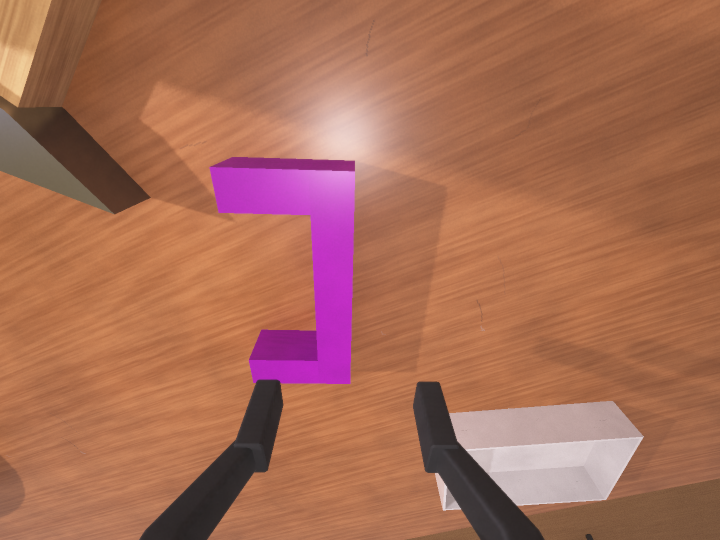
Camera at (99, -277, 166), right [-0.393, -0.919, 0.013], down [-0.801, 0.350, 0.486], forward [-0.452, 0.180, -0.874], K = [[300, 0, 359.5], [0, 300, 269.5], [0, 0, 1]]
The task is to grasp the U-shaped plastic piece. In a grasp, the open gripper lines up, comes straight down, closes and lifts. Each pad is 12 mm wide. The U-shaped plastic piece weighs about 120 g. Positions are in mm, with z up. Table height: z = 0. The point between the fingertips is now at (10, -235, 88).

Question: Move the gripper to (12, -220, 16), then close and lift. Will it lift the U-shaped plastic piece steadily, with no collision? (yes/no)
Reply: yes

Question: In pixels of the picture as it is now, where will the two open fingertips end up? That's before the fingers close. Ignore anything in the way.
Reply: (284, 296) and (368, 297)

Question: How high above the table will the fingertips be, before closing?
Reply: 16 mm
